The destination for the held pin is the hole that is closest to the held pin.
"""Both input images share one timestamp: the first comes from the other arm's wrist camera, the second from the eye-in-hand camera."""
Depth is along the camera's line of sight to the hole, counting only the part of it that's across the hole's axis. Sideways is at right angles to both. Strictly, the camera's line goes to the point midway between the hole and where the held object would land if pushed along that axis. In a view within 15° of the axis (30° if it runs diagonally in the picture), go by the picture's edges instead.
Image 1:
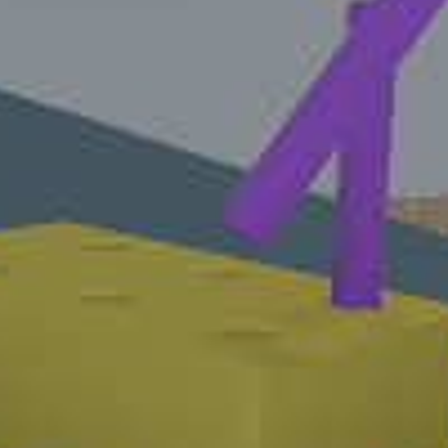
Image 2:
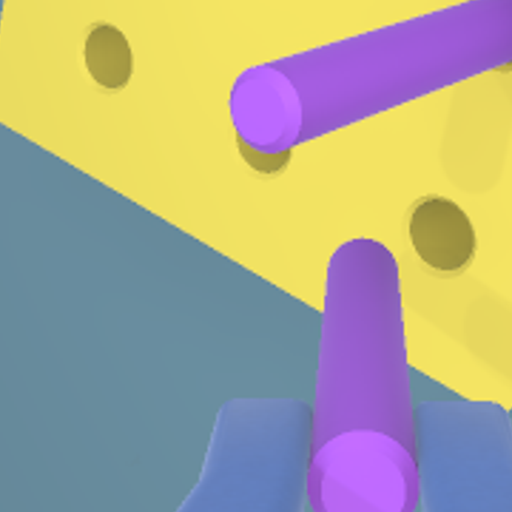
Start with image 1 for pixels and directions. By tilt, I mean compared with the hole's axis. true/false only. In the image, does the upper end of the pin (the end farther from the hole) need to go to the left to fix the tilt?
true
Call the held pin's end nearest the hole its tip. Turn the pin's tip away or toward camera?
toward
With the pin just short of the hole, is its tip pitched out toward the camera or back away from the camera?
Back away from the camera
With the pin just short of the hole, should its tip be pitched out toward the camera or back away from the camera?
Out toward the camera
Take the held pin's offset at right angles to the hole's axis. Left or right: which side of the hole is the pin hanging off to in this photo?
left
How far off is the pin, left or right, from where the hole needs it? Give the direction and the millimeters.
2 mm left
